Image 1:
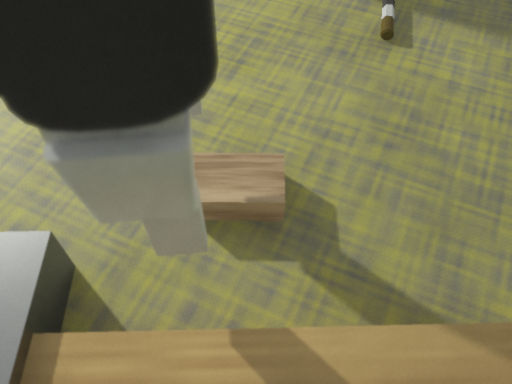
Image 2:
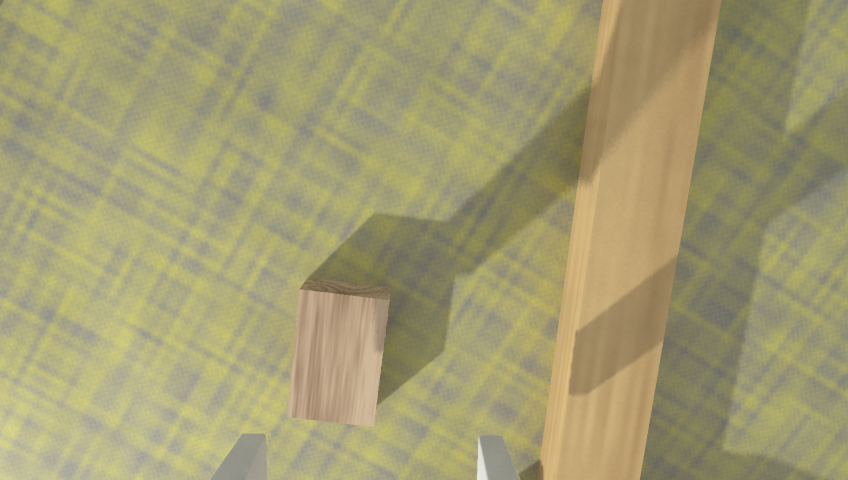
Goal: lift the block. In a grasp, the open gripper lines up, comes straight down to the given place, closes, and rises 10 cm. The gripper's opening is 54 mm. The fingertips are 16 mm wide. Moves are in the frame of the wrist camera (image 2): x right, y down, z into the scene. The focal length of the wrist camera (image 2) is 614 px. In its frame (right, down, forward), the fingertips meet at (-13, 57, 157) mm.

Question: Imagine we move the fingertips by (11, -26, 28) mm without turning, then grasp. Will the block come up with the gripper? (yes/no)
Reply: no

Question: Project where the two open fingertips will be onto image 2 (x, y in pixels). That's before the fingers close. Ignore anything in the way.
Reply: (328, 341) and (506, 343)

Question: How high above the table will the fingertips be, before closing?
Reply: 2 mm

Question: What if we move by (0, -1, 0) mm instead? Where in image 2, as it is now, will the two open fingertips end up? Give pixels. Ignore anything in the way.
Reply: (267, 456) and (478, 458)

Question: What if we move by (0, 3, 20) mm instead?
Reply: (284, 447) and (471, 449)

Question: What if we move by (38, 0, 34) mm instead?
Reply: (417, 422) and (589, 424)

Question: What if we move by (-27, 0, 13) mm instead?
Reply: (180, 445) and (376, 447)
